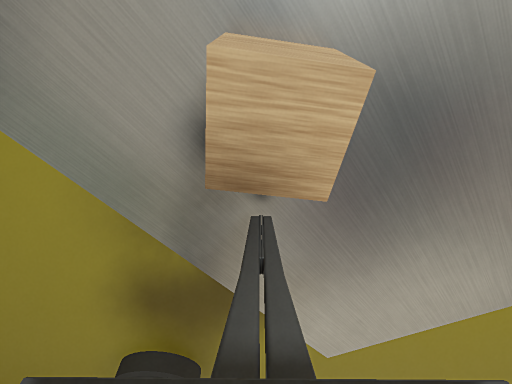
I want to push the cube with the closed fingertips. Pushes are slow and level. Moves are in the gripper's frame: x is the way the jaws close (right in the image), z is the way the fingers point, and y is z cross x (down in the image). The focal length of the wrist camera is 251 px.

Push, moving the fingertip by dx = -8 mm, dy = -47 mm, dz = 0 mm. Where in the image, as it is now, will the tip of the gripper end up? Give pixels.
(242, 140)

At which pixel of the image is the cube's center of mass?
(274, 113)

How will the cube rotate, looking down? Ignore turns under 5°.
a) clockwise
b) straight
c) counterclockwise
a

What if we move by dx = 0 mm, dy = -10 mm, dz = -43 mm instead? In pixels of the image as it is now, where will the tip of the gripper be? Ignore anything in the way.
(262, 281)

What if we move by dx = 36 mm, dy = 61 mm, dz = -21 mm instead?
(320, 320)

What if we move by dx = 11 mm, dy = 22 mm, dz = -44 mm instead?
(286, 327)

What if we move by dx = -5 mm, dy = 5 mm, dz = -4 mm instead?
(252, 236)

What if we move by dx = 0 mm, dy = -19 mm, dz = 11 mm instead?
(261, 181)
